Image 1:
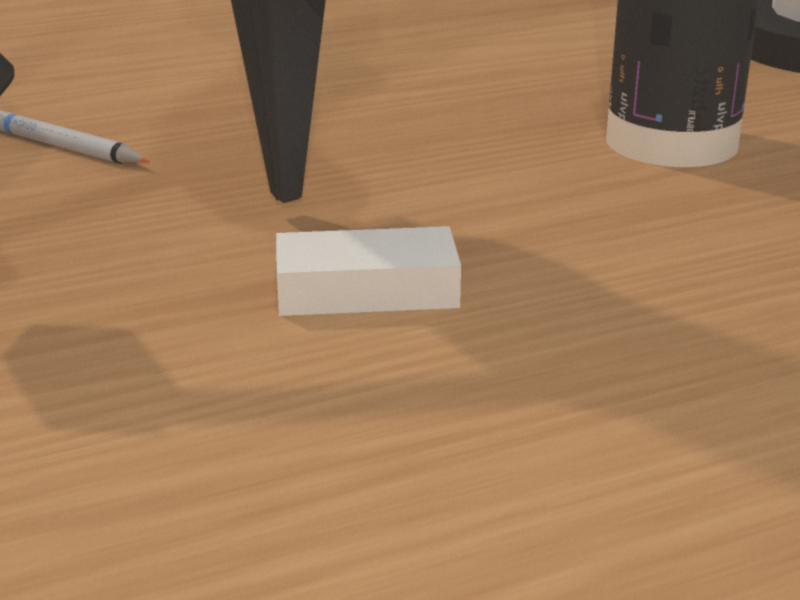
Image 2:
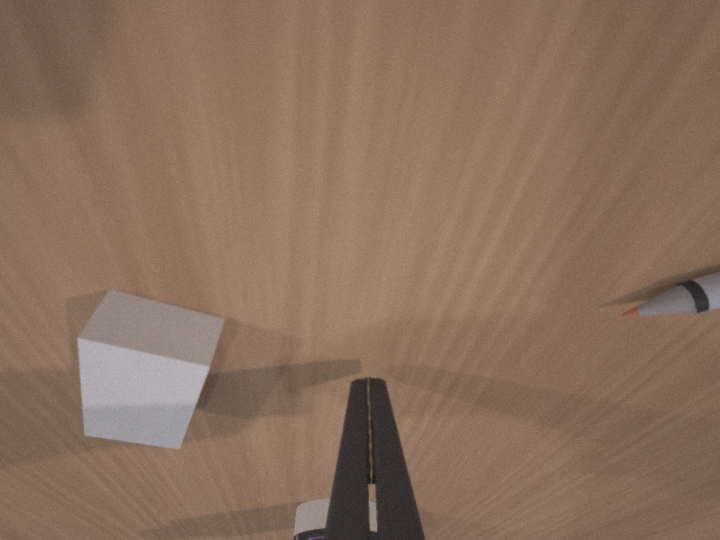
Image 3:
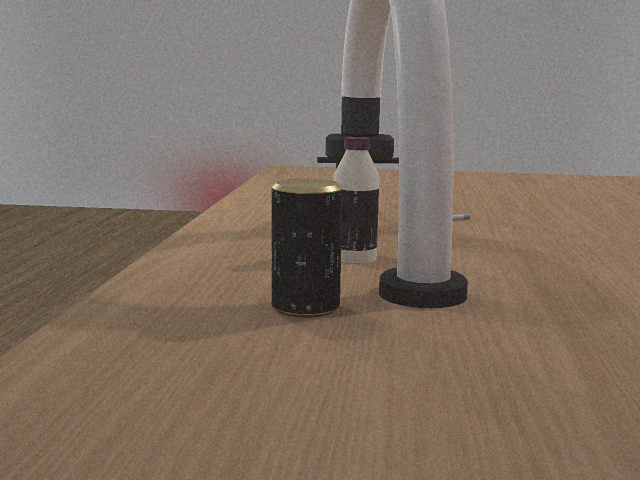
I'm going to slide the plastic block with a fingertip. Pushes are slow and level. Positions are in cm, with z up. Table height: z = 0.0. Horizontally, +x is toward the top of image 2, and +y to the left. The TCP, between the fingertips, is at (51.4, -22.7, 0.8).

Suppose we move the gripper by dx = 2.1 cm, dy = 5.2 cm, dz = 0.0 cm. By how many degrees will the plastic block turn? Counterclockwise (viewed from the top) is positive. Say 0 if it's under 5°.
23

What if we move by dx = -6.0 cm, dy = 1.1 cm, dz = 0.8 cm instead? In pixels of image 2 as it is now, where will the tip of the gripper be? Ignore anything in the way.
(340, 477)
